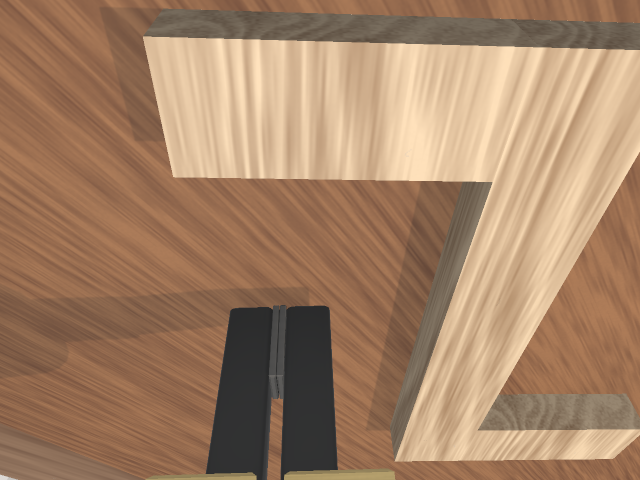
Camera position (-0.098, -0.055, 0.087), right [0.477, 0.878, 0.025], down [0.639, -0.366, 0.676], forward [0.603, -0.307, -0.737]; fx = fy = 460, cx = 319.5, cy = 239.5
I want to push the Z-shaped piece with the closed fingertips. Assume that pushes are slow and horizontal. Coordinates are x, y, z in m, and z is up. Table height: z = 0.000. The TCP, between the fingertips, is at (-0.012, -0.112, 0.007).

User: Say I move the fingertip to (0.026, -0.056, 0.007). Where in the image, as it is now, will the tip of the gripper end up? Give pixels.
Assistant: (515, 327)

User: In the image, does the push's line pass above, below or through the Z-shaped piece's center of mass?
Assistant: Through it

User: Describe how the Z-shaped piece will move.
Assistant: It slides along with almost no turn.

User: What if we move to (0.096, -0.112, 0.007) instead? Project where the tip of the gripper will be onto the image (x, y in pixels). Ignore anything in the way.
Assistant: (417, 456)
